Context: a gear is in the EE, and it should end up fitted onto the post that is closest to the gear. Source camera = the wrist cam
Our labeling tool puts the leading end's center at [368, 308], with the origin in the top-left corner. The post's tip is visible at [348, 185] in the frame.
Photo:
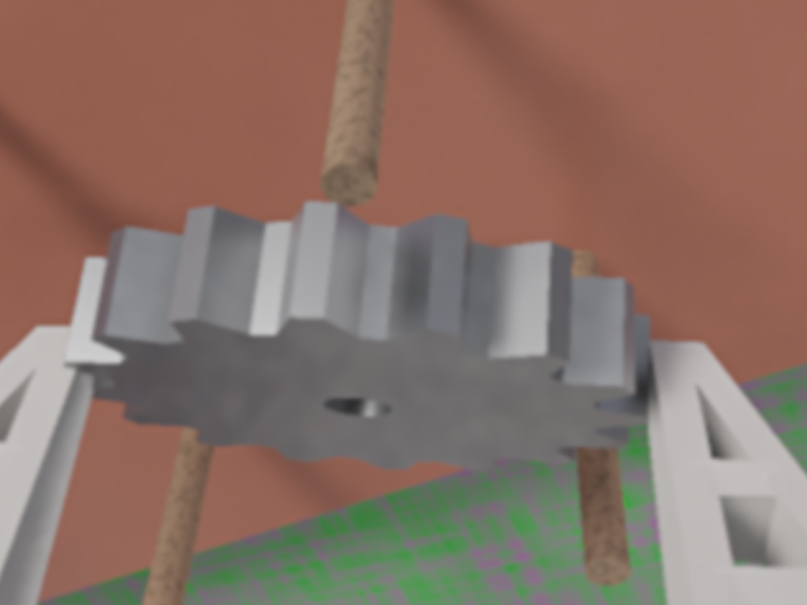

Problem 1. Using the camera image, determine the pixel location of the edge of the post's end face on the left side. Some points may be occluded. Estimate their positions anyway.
[320, 182]
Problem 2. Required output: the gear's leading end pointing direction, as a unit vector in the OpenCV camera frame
[0.07, -0.87, 0.49]
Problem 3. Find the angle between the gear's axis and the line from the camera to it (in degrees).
73 degrees
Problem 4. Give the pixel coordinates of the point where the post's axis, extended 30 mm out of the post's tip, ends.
[319, 423]
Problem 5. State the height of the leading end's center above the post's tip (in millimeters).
15.5 mm
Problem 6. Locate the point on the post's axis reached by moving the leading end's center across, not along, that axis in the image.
[335, 296]
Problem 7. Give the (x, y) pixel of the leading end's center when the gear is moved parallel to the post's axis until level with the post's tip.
[378, 196]
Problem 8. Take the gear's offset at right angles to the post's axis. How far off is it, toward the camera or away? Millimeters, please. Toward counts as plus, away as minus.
-1.1 mm
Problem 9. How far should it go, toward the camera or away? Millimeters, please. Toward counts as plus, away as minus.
+1.1 mm
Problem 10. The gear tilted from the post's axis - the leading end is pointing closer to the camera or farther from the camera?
closer
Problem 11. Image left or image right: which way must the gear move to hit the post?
Image left
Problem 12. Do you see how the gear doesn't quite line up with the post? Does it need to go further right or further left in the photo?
It needs to go further left.
